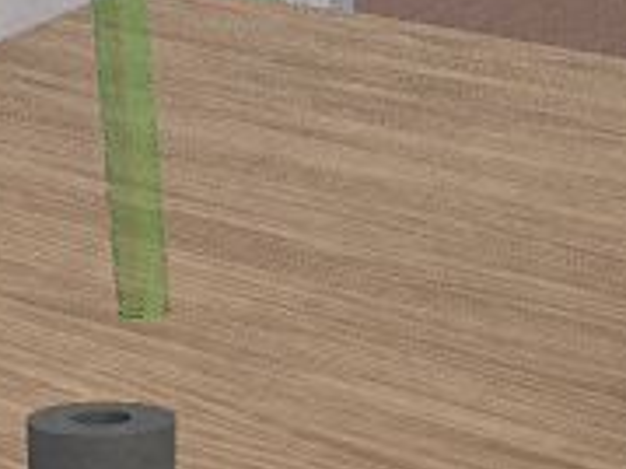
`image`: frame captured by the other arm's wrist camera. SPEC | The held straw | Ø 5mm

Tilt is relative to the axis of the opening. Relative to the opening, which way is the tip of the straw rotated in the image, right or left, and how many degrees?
Right, 4 degrees
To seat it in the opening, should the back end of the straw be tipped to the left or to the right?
right
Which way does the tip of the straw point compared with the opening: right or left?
Right
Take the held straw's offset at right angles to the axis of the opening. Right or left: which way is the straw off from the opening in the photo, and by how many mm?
Right, 4.0 mm
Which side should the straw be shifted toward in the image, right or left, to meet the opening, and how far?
Left, 4.0 mm
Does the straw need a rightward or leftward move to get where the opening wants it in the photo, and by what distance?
Leftward, 4.0 mm
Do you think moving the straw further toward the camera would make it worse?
No
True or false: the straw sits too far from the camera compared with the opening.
True
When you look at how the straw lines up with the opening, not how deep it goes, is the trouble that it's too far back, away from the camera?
Yes
